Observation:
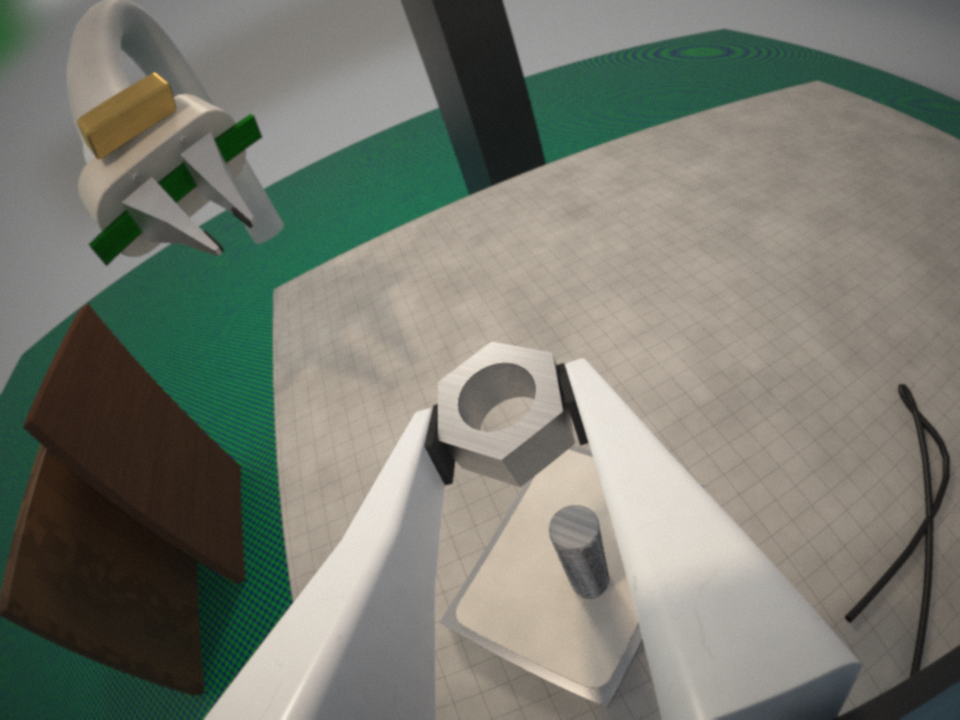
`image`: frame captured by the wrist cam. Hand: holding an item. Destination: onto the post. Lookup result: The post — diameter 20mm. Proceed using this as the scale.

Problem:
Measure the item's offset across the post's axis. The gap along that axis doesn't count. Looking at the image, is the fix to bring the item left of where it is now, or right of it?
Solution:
The fix is to bring it right.
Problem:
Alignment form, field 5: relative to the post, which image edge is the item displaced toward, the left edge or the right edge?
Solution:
Left edge
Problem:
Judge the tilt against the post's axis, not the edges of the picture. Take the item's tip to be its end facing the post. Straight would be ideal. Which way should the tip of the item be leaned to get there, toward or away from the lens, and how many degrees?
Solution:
Toward the lens, 4°
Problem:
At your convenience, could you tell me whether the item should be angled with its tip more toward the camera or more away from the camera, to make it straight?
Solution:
Toward
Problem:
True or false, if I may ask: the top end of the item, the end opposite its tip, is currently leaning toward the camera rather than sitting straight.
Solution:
True
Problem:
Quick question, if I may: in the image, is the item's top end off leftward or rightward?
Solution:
It is off 4° leftward.
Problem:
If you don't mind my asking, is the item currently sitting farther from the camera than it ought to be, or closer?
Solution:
farther
